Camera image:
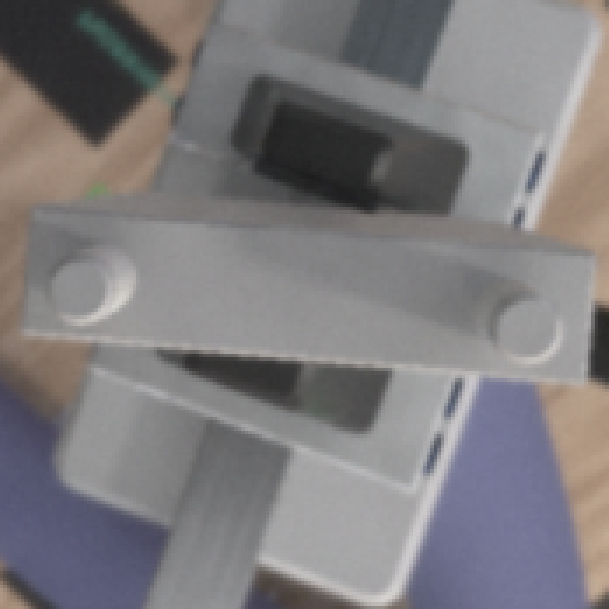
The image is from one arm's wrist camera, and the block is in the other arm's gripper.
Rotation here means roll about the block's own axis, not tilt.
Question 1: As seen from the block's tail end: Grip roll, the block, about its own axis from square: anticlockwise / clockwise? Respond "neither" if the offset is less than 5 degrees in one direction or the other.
Clockwise
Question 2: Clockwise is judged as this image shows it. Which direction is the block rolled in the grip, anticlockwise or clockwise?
Anticlockwise
